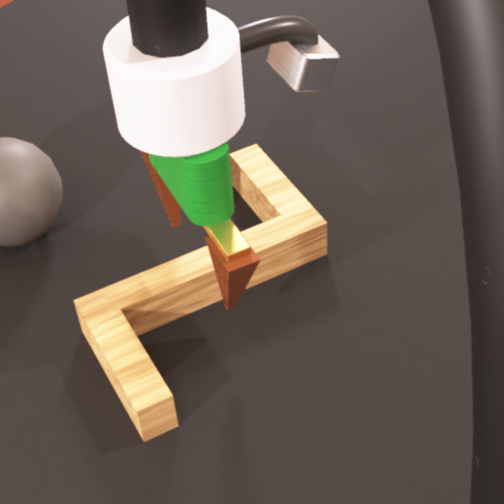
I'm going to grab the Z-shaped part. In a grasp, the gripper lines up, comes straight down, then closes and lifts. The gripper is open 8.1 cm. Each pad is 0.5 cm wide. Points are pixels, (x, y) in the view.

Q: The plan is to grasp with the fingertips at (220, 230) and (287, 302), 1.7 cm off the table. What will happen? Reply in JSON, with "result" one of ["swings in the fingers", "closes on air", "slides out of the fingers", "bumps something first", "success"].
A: {"result": "success"}
